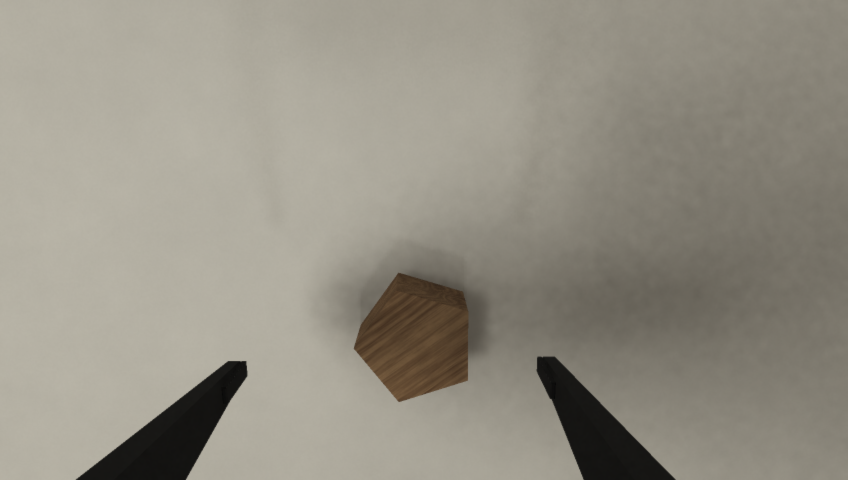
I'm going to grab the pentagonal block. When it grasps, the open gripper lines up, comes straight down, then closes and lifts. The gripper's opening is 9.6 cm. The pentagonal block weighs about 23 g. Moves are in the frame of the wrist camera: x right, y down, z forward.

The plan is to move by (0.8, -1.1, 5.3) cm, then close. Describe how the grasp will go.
It's held firmly, and lifts cleanly.
